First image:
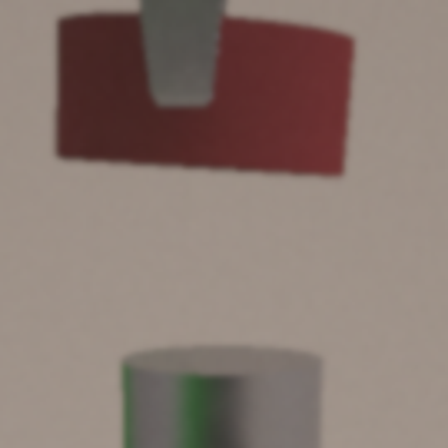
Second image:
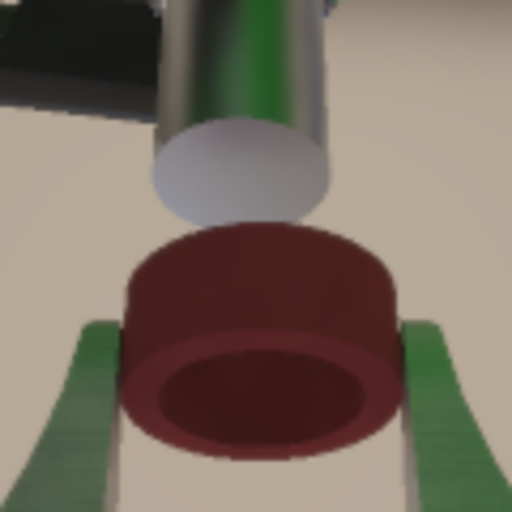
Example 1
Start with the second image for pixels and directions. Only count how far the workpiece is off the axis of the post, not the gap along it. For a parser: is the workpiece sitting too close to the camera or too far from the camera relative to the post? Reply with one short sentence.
It is too close to the camera.
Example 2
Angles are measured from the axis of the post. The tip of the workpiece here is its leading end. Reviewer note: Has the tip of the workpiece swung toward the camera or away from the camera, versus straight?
The tip has swung 3° toward the camera.
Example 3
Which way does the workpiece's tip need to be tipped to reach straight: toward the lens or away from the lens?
Away from the lens, by 3°.
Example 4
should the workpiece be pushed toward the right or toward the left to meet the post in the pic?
toward the left
